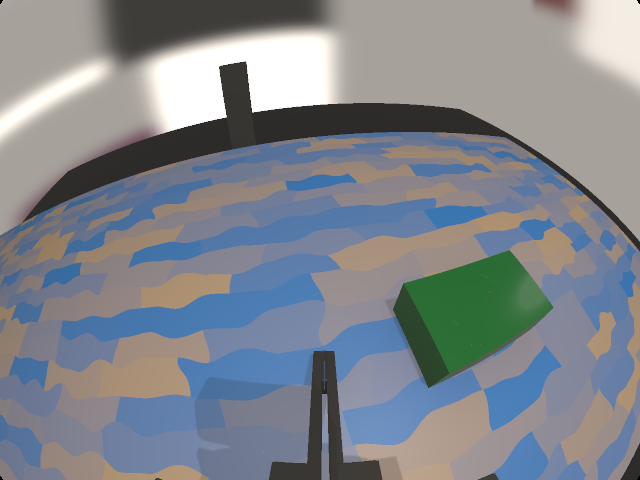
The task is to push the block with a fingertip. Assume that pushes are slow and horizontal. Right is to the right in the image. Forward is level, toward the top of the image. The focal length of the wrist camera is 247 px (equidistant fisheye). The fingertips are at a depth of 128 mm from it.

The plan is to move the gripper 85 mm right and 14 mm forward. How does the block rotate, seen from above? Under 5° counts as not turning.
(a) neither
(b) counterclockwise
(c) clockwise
a

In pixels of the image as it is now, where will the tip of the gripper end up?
(454, 324)

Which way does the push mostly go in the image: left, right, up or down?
right

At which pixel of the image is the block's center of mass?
(479, 311)

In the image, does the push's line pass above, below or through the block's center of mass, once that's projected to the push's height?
Through it
